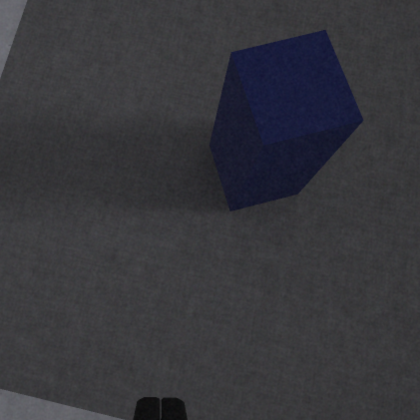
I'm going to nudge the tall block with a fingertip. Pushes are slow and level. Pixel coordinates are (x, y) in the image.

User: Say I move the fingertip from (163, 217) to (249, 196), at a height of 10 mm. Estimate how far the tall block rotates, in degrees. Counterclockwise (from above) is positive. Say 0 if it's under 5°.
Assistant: 25
